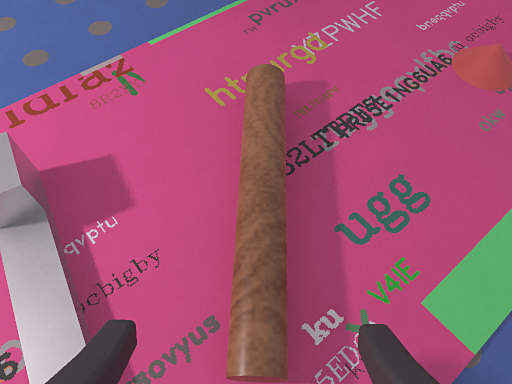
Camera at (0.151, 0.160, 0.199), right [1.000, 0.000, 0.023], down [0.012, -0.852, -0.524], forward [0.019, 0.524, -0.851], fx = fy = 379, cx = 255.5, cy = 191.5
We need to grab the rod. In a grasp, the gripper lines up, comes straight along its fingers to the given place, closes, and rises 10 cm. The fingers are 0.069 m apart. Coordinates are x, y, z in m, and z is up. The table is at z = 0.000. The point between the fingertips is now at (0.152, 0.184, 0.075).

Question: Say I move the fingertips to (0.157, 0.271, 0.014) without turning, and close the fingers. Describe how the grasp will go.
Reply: It's held firmly, and lifts cleanly.

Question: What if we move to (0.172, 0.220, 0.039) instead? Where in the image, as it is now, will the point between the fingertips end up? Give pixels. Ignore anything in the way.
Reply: (294, 267)

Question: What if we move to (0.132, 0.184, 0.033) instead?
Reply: (197, 357)

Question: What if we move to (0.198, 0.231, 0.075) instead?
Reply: (370, 205)

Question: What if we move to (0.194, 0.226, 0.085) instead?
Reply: (369, 205)
